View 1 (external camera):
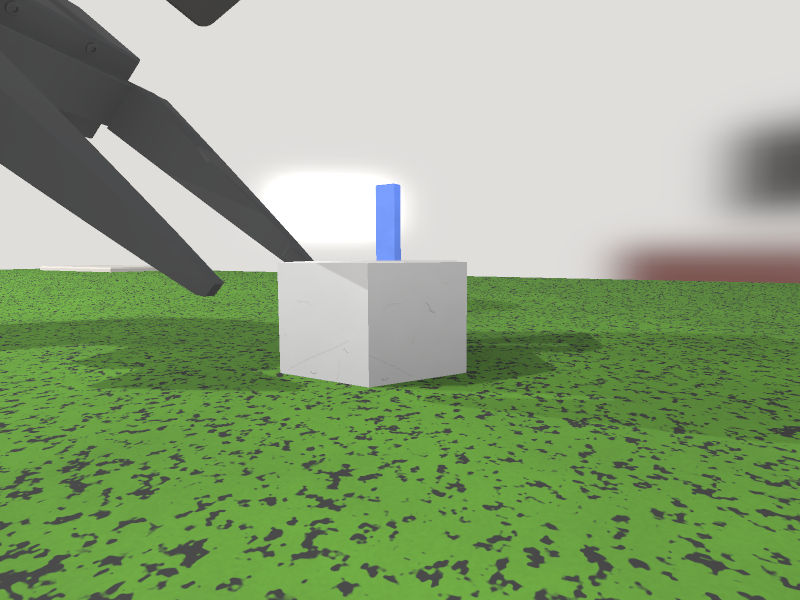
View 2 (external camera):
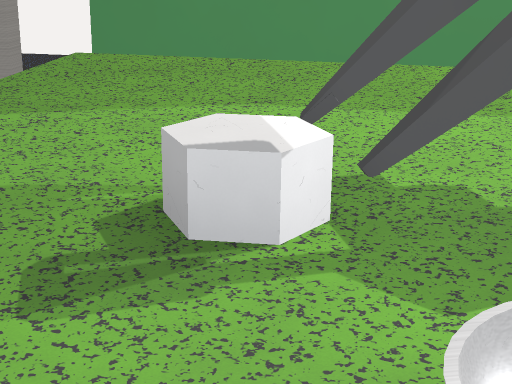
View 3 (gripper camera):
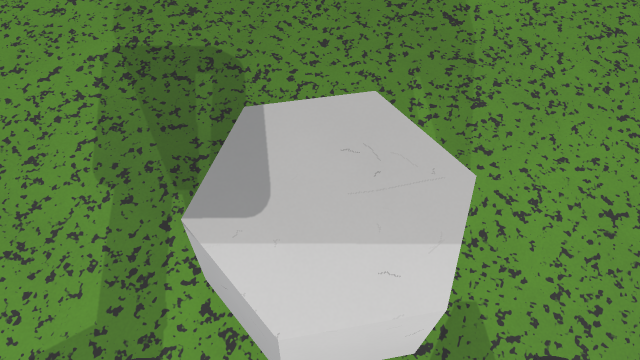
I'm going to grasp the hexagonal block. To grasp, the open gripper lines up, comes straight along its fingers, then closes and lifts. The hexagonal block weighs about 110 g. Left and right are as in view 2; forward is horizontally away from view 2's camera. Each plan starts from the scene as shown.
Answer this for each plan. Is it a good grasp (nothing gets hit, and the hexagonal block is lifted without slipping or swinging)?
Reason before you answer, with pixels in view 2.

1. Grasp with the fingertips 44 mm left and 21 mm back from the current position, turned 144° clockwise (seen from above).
Open fingertips: (159, 137) and (300, 174)
Their height above the table: 29 mm
Way in: clear.
The fingers overlap it by 14 mm from their tips.
Width at the pads: 61 mm
Once gripped, the pads press on it head-on.
Weight: about 110 g
Center of mass: (245, 174)
The pads can hold that.
Answer: Yes.

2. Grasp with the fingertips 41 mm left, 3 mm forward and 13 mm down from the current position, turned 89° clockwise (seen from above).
Open fingertips: (142, 174) and (319, 164)
Their height above the table: 16 mm
Way in: clear.
The fingers overlap it by 35 mm from their tips.
Width at the pads: 64 mm
Once gripped, the pads press on it head-on.
Weight: about 110 g
Center of mass: (245, 174)
The pads can hold that.
Answer: Yes.

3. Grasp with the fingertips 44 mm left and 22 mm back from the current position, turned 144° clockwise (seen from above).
Open fingertips: (159, 140) and (300, 177)
Their height above the table: 29 mm
Way in: clear.
The fingers overlap it by 16 mm from their tips.
Width at the pads: 61 mm
Once gripped, the pads press on it head-on.
Weight: about 110 g
Center of mass: (245, 174)
The pads can hold that.
Answer: Yes.
